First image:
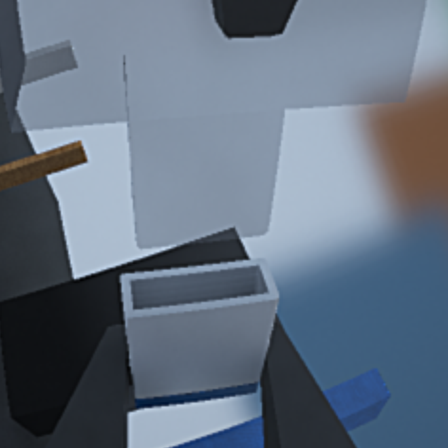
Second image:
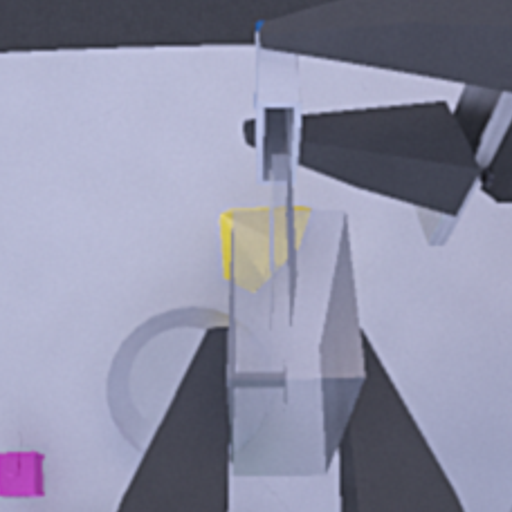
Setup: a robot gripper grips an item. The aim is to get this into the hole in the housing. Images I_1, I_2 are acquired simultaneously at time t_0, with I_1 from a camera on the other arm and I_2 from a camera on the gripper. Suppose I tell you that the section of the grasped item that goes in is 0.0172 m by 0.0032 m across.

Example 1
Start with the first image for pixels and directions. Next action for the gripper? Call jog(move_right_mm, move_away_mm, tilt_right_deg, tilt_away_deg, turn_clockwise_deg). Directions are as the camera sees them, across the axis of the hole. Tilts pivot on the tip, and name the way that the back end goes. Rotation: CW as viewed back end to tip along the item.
jog(0.0, 0.0, 0, 0, 0)
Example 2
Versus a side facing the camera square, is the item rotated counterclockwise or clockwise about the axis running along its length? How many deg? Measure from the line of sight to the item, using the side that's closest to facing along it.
Counterclockwise, 12°
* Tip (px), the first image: (201, 234)
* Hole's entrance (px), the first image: (199, 287)
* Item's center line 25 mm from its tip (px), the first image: (207, 57)
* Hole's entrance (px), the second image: (277, 146)
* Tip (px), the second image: (279, 186)
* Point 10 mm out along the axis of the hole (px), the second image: (279, 183)
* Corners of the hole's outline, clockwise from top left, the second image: (263, 107), (294, 107), (289, 180), (262, 180)
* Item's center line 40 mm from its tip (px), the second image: (285, 389)
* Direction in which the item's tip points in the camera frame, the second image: [0.02, -0.66, 0.75]
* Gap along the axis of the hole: 11 mm
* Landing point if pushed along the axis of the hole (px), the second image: (277, 146)
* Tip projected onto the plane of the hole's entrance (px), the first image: (199, 287)
